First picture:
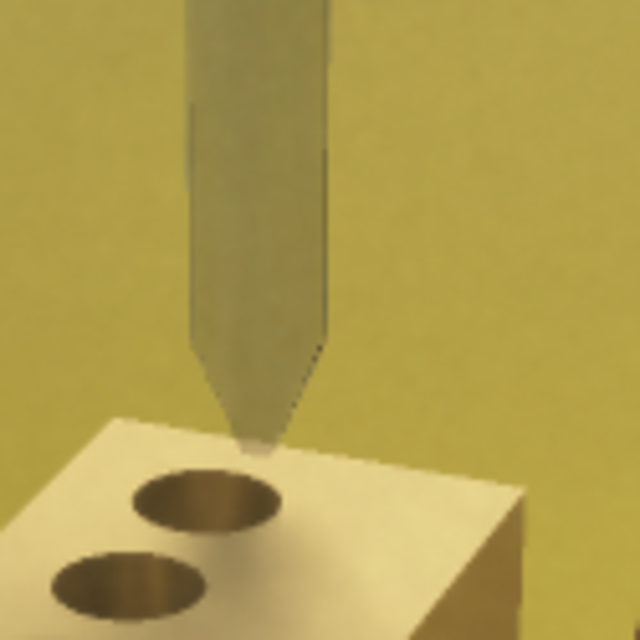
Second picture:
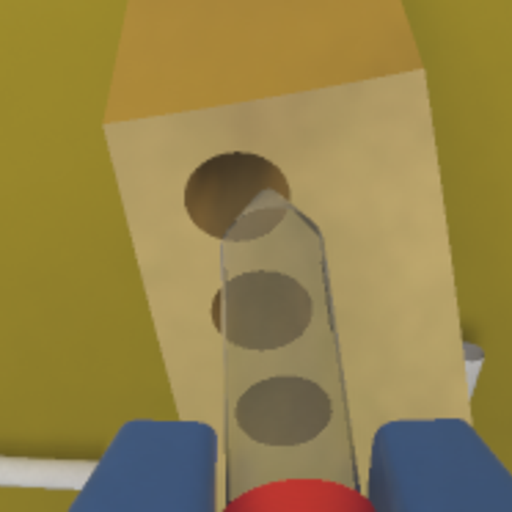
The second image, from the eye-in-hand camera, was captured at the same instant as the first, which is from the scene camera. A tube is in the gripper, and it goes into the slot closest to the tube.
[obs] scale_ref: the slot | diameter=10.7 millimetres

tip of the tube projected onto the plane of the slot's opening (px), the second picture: [267, 179]
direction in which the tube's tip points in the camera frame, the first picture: [-0.01, 0.79, 0.61]
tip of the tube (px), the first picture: [258, 449]
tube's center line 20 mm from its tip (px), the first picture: [257, 182]
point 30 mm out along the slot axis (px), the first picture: [207, 90]
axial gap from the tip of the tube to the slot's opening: 3.9 mm

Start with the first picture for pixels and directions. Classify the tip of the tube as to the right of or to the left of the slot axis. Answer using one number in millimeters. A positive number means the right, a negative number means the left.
3.6

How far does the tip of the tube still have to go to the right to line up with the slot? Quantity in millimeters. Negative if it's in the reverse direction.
-3.6
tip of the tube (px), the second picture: [268, 199]

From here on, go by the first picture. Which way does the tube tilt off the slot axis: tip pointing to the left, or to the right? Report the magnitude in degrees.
0°
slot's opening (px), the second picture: [237, 197]
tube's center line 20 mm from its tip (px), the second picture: [279, 326]
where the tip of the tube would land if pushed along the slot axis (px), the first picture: [257, 500]
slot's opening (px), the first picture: [206, 501]

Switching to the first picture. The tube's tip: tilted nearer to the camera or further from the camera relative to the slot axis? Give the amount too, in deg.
3° further
